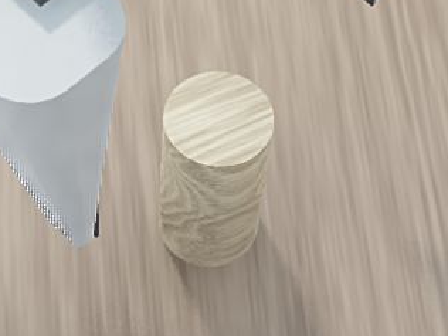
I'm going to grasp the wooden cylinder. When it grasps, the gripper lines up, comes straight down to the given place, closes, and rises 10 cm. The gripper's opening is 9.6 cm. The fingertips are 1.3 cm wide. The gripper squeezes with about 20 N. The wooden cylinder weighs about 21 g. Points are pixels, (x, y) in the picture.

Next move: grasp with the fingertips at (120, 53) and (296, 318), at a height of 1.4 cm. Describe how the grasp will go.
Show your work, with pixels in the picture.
Way in: clear.
The fingers overlap it by 4.3 cm from their tips.
Width at the pads: 2.7 cm
Once gripped, the pads press on it head-on.
Weight: about 21 g
Center of mass: (213, 172), 0.1 cm horizontally from the middle of where it's gripped
The pads can hold that.
Answer: It's held firmly, and lifts cleanly.
